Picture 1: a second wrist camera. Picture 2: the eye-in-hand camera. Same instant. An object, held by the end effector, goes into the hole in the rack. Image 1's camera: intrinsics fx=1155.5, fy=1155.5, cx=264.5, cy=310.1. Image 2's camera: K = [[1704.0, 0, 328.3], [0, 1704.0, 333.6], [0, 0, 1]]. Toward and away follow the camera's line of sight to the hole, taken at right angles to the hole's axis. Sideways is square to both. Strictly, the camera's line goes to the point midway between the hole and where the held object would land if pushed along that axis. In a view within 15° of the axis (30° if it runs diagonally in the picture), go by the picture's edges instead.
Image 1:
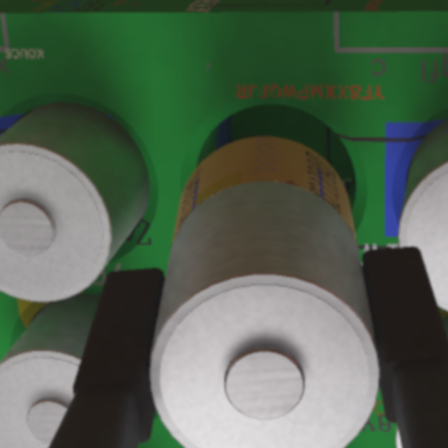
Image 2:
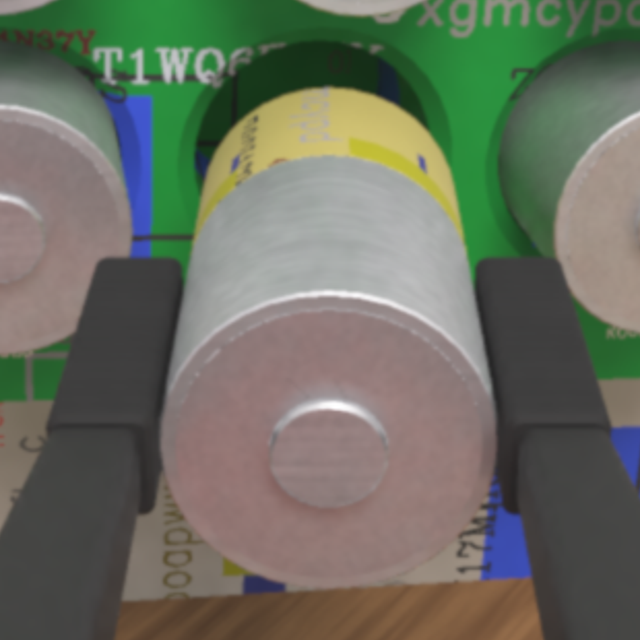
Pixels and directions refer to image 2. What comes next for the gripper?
Swing the object's tail end 9° right and 4° farther from the camera, pivoting on its tip. Shift the object 1.0 mm right. Then push it straight in.
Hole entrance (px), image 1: (272, 188)
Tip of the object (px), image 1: (264, 218)
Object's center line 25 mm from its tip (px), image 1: (264, 287)
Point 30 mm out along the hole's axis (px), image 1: (236, 262)
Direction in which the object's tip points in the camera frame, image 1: [0.00, -0.43, 0.90]
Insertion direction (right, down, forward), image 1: [0.18, -0.44, 0.88]
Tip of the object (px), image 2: (328, 208)
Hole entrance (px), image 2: (316, 163)
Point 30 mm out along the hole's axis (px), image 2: (370, 272)
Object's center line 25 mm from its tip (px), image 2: (328, 311)
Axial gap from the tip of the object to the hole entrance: 13.5 mm
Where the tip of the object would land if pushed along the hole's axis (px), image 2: (307, 163)
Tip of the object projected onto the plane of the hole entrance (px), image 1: (279, 188)
